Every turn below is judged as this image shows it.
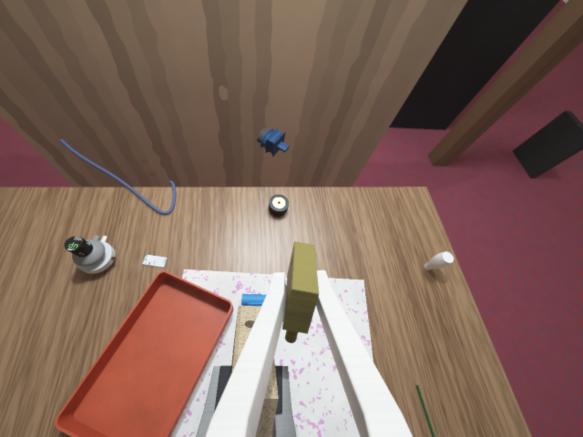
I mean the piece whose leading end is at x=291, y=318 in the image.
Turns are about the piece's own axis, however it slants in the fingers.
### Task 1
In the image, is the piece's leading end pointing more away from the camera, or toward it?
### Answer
away
